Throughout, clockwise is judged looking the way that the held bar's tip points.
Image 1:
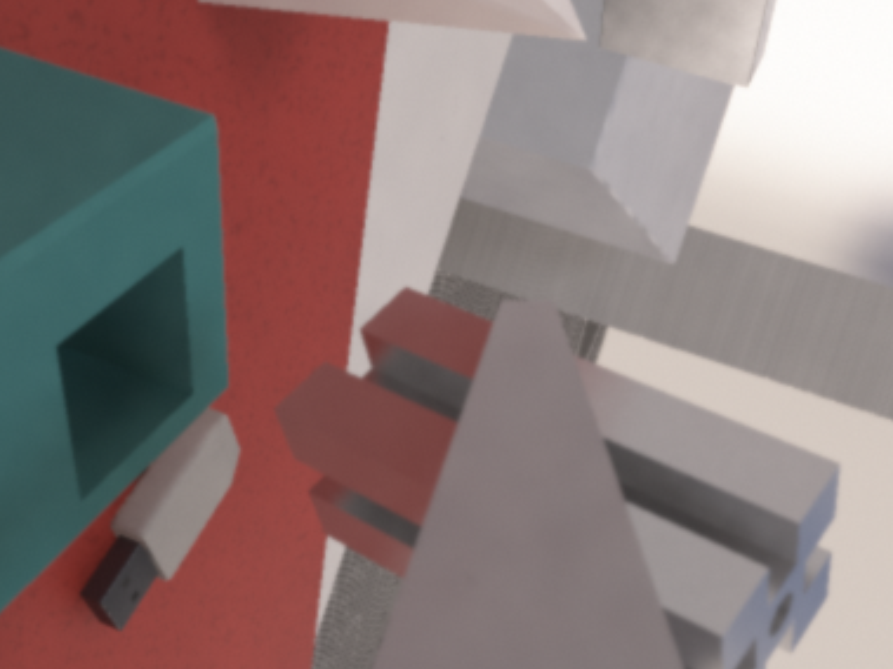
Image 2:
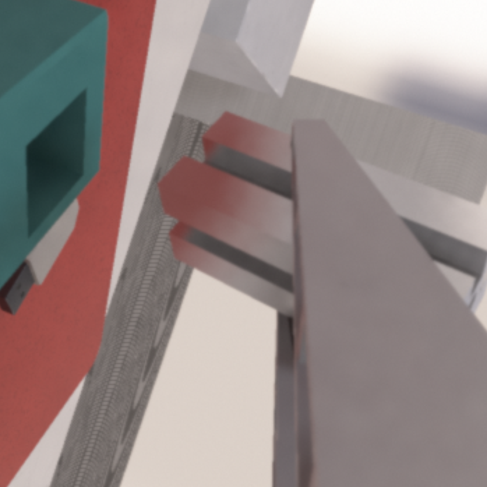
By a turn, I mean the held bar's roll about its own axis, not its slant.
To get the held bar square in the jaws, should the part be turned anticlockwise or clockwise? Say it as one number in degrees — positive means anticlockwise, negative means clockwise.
-12.2
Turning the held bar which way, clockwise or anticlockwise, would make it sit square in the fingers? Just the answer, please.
Clockwise
